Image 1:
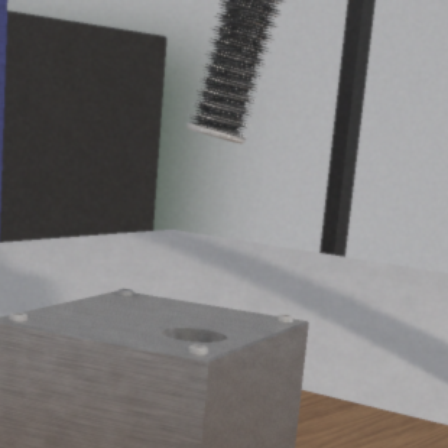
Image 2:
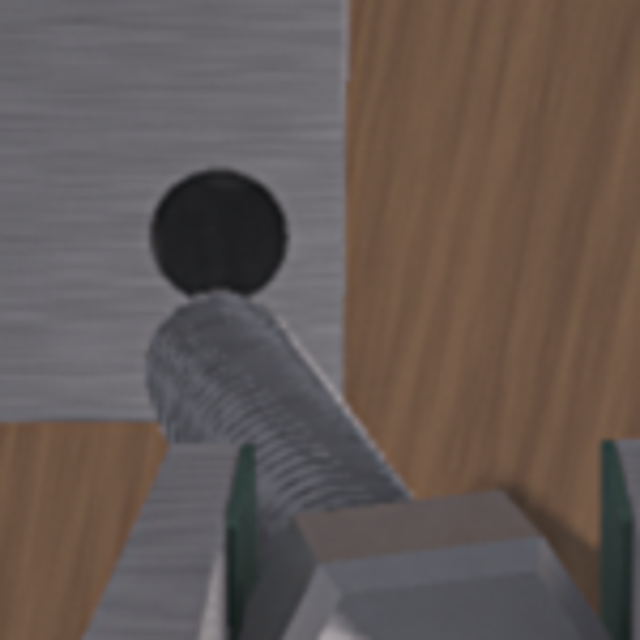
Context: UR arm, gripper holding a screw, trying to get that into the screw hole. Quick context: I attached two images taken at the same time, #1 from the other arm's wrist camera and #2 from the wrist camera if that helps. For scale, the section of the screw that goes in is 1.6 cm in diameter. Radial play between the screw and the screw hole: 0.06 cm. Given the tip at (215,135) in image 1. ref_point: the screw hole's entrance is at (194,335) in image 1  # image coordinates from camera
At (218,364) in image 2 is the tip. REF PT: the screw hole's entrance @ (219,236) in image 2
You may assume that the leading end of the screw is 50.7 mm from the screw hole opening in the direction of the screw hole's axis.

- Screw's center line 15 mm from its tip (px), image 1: (231,74)
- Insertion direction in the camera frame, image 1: [-0.08, 0.96, 0.27]
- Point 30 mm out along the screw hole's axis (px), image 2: (210,303)
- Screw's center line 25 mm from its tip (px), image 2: (256,429)
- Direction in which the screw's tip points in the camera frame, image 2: [-0.20, -0.14, 0.97]
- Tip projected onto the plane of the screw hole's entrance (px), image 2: (231,242)
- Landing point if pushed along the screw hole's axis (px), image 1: (198,336)

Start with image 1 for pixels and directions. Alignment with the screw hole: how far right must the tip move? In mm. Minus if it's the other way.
-1.1

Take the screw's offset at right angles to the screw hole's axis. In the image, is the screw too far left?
No

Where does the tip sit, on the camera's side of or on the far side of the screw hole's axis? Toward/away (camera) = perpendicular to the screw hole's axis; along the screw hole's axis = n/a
Camera's side

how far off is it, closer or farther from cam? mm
closer, 1.3 mm

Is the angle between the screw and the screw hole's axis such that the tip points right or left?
Left

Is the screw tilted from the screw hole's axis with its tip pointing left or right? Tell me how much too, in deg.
11° left
